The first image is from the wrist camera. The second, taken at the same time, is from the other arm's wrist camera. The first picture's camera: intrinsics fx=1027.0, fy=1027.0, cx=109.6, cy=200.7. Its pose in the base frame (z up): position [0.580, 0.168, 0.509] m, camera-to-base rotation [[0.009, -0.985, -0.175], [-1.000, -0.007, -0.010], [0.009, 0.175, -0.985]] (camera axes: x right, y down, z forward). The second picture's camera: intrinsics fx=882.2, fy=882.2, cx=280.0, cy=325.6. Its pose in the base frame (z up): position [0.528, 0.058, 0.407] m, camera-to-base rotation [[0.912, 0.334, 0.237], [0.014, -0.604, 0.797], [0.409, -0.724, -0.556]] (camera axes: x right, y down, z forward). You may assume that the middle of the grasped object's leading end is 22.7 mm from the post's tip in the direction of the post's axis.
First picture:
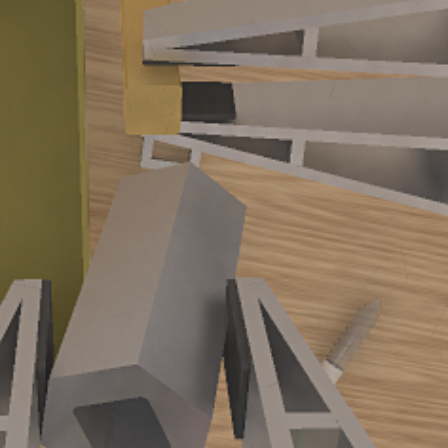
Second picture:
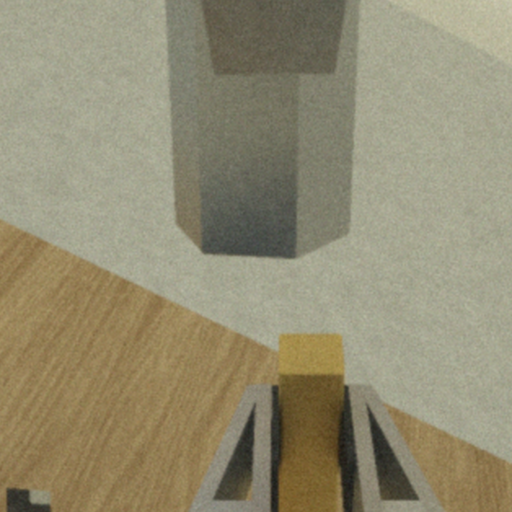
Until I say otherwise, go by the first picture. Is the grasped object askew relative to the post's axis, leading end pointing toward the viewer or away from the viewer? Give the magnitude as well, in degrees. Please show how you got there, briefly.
If it were straight, the grasped object would be seen about 36° from end-on
It's seen about 35° from end-on
Its back end leans 36 - 35 = 1° toward the viewer, so its leading end points away from the viewer
Final answer: 1 degree away
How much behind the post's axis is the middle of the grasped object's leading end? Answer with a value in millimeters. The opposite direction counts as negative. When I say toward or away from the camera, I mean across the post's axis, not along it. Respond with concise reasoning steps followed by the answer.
The first picture: leading end at (177, 220), post at (153, 110)
The second picture: leading end at (261, 230), post at (311, 353)
Let g be the gap along the axis, d the offset away from the first picture's camera, and s the offset to the right in the first picture
s ≈ 2.1 mm
In the first picture it looks 17.4 mm out along the axis: 0.49 g + 0.87 d - 0.01 s = 17.4
In the second picture it looks 15.6 mm out along the axis: 0.78 g - 0.1 d - 0.62 s = 15.6
Solving: g = 22.6 mm, d = 7.3 mm
Final answer: 7.3
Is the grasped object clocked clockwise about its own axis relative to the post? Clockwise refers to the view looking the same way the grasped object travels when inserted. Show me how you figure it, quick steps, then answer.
Across its leading end, its midline runs from (115, 234) to (242, 206)
Matched to the post, that would run from (110, 213) to (245, 228)
So it's rolled about 22° anticlockwise
Final answer: No
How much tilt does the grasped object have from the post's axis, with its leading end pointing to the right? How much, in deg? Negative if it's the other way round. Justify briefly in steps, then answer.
Leading end at (177, 220)
30 mm back along its center line: (144, 347)
If it were straight, that would be at (192, 352)
The difference has a component of 46.5 px to the left
At about 7.57 px/mm, that's 46.5 / 7.57 = 6.1 mm
Its back end leans asin(6.1 / 30) = 12° that way, so its leading end points to the right
Final answer: 12
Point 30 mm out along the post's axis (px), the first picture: (162, 210)
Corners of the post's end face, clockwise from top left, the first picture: (125, 85), (182, 85), (180, 134), (125, 134)
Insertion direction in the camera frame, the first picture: [-0.01, -0.56, 0.83]
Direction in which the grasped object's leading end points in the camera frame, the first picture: [0.20, -0.54, 0.81]
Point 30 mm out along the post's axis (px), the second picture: (316, 169)
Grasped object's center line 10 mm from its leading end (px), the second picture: (261, 154)
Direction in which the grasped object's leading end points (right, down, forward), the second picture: [-0.01, 0.90, 0.43]
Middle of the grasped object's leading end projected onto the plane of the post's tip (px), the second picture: (263, 365)
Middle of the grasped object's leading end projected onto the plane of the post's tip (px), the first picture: (169, 145)
